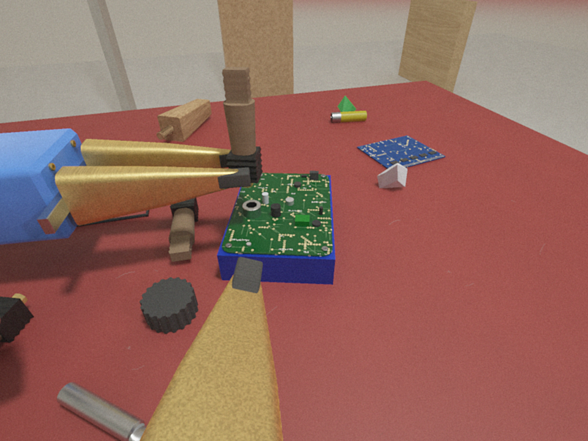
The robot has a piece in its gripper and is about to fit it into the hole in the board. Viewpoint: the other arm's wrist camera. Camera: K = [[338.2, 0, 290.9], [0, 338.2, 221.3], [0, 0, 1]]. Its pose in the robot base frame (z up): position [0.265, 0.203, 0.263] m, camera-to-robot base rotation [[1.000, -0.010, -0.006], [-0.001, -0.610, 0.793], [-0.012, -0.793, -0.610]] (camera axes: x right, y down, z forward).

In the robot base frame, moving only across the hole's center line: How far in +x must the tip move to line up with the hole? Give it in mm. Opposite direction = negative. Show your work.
Move right ≈ 1.7 mm, along [0.99, 0.15, 0.00]
Move away from the camera ≈ -0.4 mm, along [-0.15, 0.99, 0.00]
x: 1.7 × 0.99 + -0.4 × -0.15 = 1.7 mm
Answer: 1.7

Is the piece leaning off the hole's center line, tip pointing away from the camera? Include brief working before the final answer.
If it were straight, the piece would be seen about 59° from end-on
It's seen about 61° from end-on
Its tail end leans 61 - 59 = 2° away from the camera, so its tip points toward the camera
Answer: No

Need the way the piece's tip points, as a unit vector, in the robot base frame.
[0.00, -0.04, -1.00]

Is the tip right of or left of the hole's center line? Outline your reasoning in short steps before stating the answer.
Tip at (247, 185), hole at (251, 204)
Gap along the axis ≈ 17.6 mm
Pushed straight in, it lands at (249, 204)
Its miss has a component of 2.2 px left
Scale that way ≈ 1.3 px/mm
Offset = 2.2 / 1.3 = 1.7 mm
Answer: Left

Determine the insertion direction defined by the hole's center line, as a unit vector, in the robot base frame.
[0.00, 0.00, -1.00]

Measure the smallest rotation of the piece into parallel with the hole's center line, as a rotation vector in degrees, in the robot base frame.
[2, 0, 0]

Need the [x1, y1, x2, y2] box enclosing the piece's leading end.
[241, 182, 252, 187]

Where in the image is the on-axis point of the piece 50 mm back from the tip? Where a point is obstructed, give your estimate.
(240, 118)

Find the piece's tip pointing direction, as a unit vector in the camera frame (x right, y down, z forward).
[0.01, 0.82, 0.58]

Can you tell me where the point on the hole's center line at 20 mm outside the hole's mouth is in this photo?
(249, 182)

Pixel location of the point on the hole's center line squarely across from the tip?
(249, 185)

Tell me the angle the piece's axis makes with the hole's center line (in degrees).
2°
